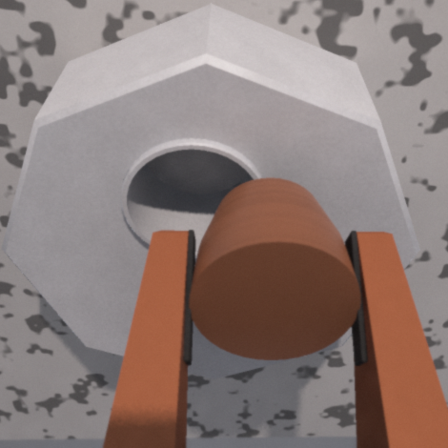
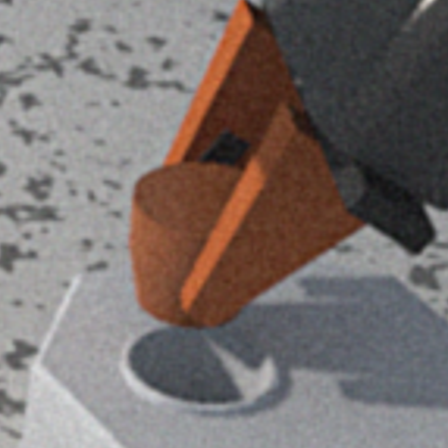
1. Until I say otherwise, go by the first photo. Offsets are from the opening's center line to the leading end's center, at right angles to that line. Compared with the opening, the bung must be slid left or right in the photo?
Left
